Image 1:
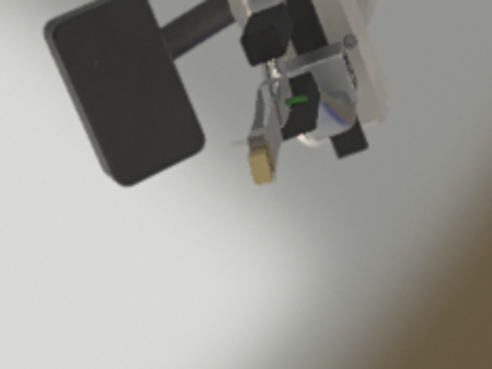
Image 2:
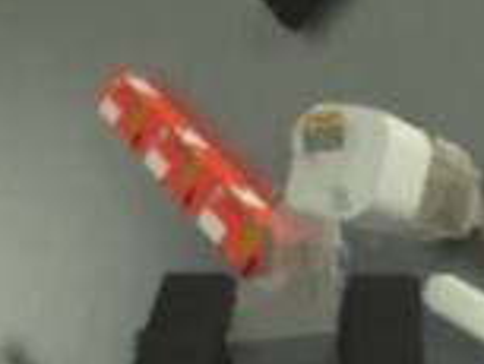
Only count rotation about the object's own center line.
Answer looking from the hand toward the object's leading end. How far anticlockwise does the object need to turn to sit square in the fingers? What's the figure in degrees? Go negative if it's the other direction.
-9
